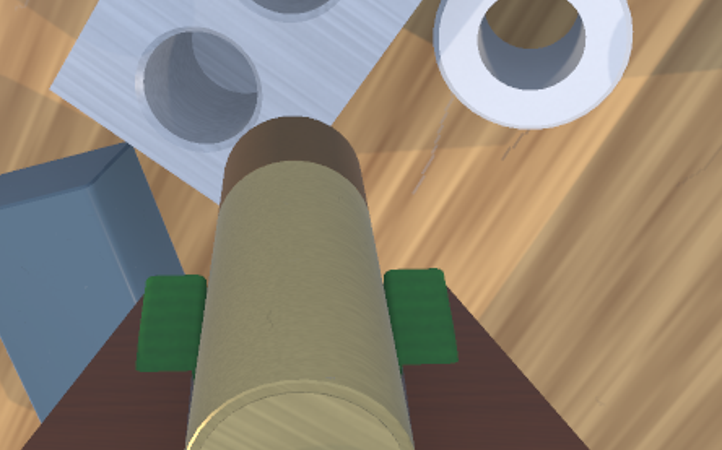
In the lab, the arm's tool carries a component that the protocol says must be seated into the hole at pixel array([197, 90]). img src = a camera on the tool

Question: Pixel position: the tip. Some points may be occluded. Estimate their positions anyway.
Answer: (292, 180)

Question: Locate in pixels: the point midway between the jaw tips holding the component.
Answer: (295, 297)

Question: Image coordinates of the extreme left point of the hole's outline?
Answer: (141, 86)

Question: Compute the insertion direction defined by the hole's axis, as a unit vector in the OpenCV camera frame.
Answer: [0.20, -0.36, 0.91]

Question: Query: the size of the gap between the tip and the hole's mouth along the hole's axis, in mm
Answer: 31 mm

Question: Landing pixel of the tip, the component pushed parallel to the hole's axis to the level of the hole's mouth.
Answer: (329, 111)

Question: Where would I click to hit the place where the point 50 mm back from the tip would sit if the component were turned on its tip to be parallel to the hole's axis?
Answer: (193, 364)

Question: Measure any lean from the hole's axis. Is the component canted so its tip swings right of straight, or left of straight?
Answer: Left

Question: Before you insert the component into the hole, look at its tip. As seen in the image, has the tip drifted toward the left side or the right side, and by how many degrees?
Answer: The left side, 13 degrees

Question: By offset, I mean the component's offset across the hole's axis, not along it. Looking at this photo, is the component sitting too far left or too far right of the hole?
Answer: It's sitting too far right.

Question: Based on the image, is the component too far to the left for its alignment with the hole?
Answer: No

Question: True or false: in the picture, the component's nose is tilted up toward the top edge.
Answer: False

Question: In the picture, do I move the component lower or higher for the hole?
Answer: Move it higher in the picture.

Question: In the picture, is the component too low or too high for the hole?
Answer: It's too low in the picture.

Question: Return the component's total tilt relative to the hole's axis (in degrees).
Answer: 13°
